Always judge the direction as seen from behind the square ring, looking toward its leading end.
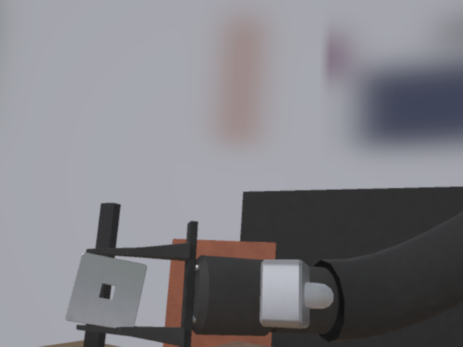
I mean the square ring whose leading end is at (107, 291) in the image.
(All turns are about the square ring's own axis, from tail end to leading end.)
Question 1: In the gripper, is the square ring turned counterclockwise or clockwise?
counterclockwise

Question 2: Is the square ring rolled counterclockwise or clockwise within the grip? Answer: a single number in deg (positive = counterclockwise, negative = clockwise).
7
